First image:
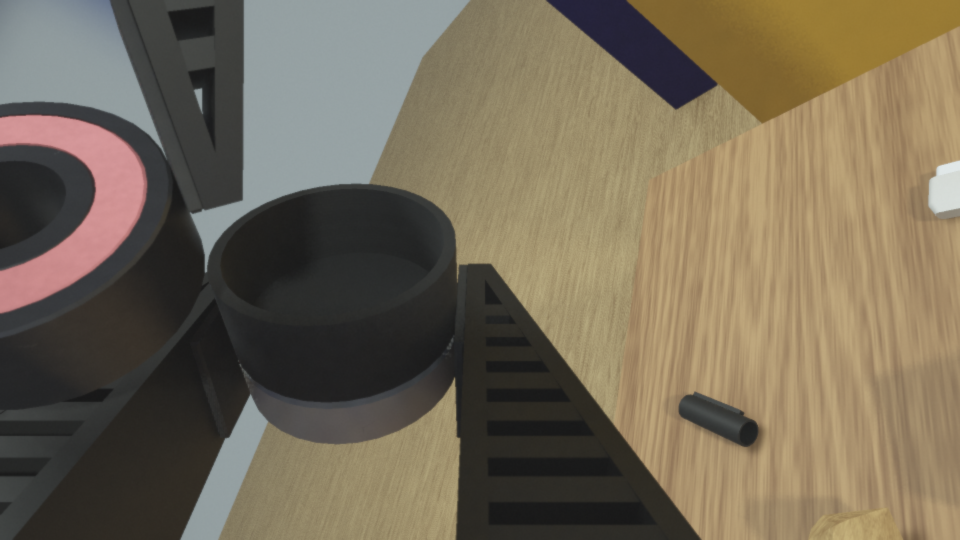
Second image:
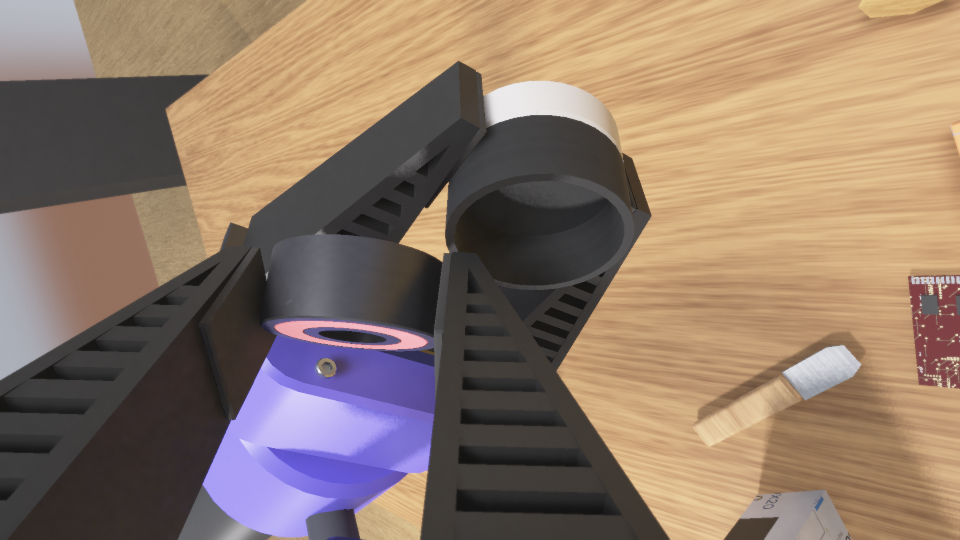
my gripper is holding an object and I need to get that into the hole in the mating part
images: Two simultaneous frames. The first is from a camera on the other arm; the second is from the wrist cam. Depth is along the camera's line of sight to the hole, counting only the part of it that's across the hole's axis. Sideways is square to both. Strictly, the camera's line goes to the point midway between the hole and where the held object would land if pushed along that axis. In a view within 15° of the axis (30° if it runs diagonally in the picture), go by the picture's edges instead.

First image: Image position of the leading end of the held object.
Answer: (60, 281)

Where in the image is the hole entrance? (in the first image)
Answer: (335, 242)

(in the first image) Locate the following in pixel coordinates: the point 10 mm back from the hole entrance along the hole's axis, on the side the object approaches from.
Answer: (323, 179)

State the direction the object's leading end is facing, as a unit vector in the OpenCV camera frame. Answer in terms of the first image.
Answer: [-0.13, 0.58, 0.81]

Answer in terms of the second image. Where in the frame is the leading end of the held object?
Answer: (362, 264)

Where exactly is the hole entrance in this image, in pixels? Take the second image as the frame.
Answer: (538, 239)

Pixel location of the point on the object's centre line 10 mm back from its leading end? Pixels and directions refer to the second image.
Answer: (354, 320)

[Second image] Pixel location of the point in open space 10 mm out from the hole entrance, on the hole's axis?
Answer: (540, 286)

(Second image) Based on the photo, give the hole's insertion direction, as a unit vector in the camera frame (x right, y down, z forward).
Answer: [0.02, -0.82, 0.57]

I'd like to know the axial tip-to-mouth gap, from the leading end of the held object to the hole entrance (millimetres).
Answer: 6.3 mm

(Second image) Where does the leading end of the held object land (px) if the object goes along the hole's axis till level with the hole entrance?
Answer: (367, 235)

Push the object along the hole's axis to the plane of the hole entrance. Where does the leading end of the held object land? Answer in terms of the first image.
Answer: (84, 323)

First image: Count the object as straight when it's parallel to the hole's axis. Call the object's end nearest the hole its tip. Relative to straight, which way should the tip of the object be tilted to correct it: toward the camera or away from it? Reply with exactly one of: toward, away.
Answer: toward

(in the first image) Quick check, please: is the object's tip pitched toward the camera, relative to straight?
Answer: No

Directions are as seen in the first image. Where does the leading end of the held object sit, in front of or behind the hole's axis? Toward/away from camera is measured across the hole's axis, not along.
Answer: in front

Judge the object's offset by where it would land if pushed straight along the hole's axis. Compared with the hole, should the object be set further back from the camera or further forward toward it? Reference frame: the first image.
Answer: Further back

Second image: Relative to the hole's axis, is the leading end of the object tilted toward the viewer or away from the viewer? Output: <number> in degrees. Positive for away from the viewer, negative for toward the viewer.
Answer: -18.1
